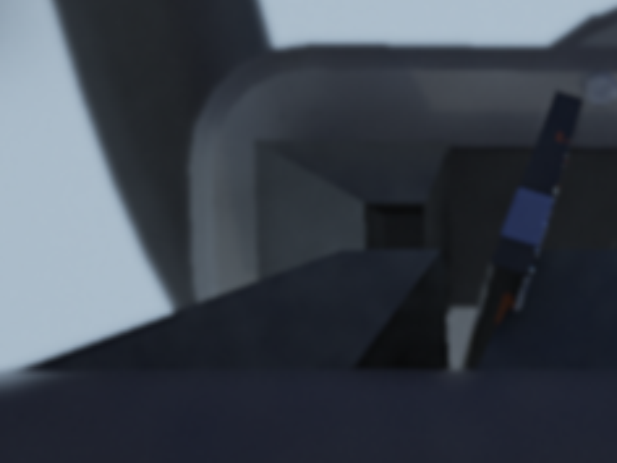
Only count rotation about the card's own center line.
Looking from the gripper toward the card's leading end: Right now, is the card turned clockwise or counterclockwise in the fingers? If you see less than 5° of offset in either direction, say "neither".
Clockwise
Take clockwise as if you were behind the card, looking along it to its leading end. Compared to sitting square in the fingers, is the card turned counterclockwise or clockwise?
Clockwise
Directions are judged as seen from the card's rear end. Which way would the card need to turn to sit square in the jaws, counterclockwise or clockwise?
Counterclockwise
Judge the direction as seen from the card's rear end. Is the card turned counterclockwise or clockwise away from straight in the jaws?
Clockwise
